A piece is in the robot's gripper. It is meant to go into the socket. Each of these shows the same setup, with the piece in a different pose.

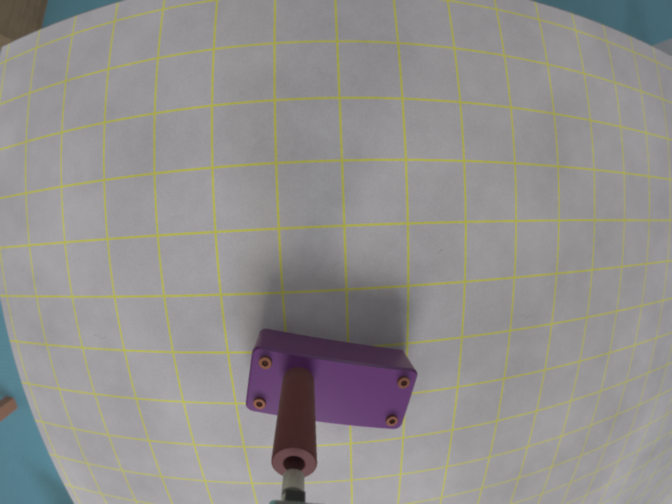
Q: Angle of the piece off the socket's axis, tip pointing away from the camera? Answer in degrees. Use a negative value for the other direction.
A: 0
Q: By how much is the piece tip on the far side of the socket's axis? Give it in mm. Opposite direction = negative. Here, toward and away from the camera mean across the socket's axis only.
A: 0.0
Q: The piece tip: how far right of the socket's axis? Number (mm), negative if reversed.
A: 0.0

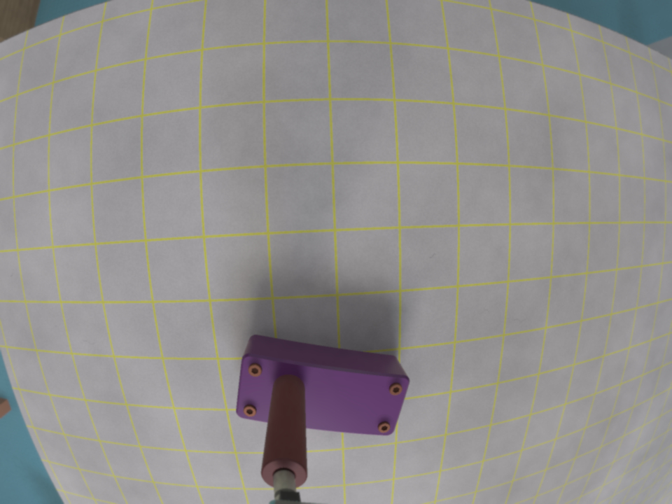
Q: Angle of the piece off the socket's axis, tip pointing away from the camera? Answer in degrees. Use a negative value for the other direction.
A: 1
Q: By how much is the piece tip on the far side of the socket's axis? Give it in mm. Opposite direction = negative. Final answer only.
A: -1.5
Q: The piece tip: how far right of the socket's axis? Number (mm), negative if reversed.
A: -0.1

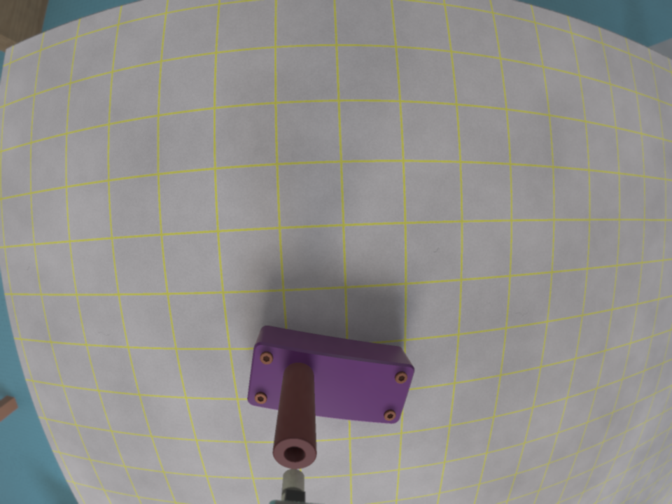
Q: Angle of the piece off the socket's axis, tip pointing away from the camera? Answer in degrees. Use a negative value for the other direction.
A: 0
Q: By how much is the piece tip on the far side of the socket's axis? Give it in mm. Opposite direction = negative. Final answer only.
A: 0.0
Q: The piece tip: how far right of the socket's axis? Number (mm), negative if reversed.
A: 0.0

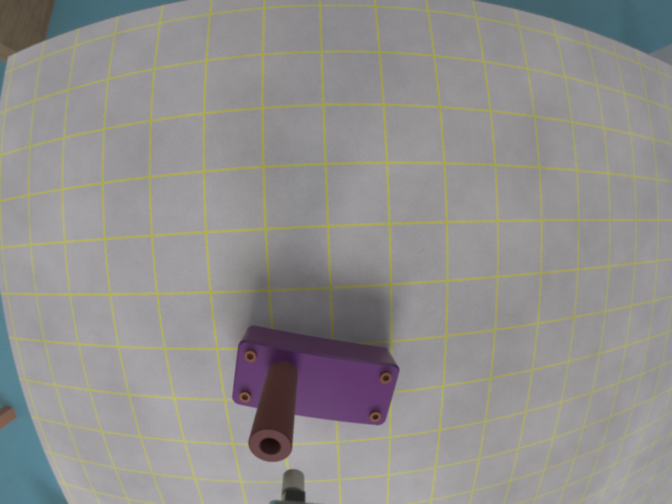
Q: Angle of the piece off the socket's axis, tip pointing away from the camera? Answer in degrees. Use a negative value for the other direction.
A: -2
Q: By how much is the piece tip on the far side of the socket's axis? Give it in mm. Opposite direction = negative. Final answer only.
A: 1.8
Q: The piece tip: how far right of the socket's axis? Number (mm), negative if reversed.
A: 6.8

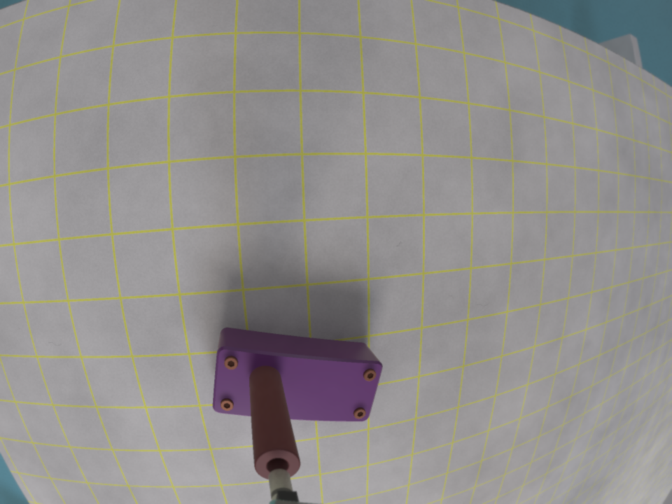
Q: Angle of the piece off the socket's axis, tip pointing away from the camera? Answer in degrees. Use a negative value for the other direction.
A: 0
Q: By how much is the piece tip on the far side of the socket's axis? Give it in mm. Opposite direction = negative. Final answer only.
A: -0.1
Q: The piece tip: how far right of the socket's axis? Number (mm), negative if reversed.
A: -0.1

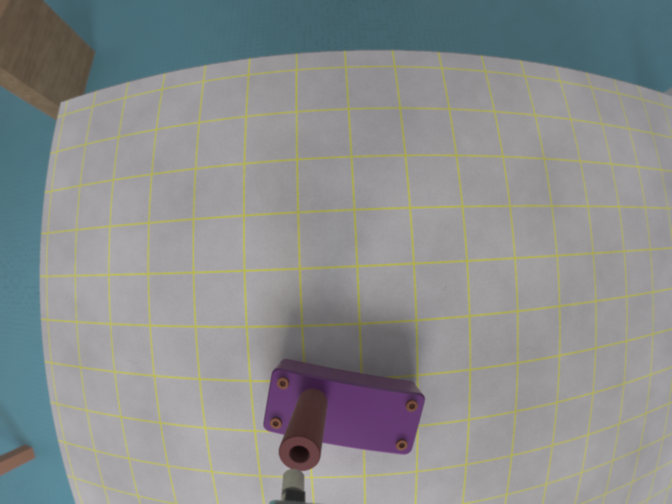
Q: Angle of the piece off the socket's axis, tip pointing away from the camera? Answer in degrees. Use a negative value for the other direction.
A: -11
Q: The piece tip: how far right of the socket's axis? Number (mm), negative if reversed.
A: 0.0

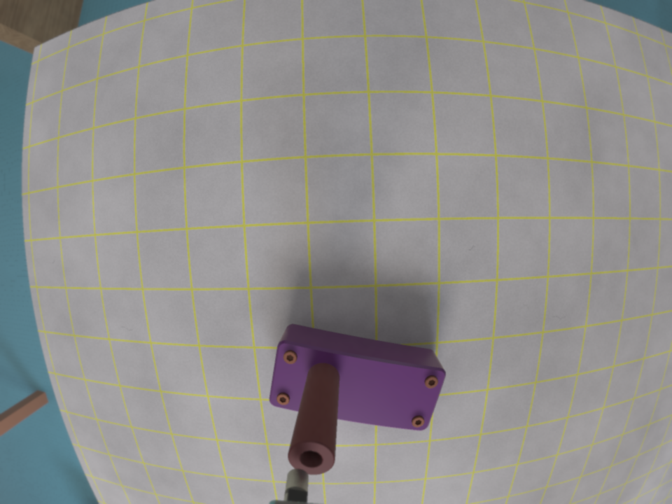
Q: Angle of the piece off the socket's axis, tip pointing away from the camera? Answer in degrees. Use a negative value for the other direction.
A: 0
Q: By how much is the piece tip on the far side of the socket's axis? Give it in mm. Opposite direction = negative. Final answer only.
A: 3.6
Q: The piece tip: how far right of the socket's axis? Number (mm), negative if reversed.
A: -2.5

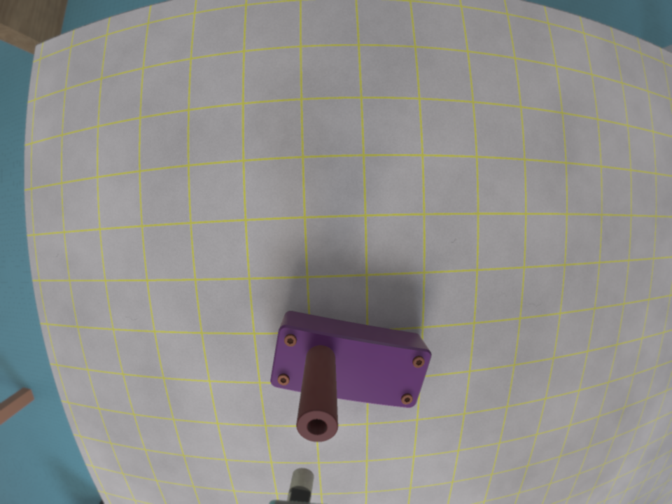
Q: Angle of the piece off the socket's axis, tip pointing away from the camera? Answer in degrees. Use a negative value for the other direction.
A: 0
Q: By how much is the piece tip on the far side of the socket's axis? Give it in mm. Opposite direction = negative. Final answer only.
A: 3.5
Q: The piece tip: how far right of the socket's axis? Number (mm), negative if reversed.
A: -2.7
